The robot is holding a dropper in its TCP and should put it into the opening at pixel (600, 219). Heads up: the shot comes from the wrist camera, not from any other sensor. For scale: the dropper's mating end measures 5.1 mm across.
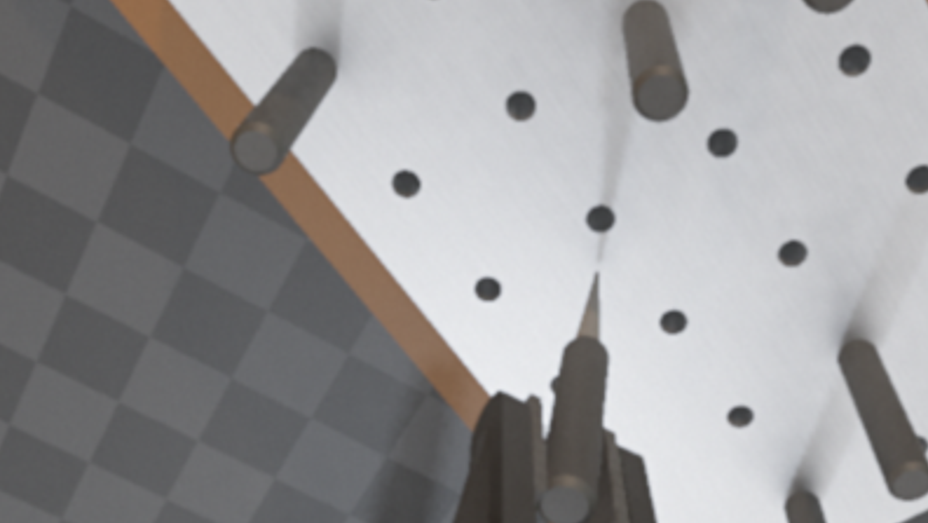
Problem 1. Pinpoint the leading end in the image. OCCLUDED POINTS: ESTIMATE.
(597, 273)

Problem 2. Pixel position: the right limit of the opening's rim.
(616, 218)

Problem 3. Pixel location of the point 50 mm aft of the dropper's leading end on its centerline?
(579, 398)

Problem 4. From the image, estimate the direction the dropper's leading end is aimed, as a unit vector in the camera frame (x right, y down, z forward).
[0.12, -0.45, 0.88]

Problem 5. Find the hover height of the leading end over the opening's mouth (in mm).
2 mm

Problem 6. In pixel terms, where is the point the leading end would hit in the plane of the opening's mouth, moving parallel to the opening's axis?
(597, 268)

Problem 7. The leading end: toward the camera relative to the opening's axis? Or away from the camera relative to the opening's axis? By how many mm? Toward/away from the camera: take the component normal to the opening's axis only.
away, 10 mm

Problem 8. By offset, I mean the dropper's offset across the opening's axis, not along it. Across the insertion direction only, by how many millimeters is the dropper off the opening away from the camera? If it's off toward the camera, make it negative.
+10 mm

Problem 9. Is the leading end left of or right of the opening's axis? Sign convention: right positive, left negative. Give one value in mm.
-1

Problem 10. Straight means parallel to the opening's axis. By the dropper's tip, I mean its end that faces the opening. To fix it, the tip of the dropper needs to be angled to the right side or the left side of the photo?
It needs to be angled to the left side.

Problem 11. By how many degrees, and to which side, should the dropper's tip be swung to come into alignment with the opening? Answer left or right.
3.6 degrees, left

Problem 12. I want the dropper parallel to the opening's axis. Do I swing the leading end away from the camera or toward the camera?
toward

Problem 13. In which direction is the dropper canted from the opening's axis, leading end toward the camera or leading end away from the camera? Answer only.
away
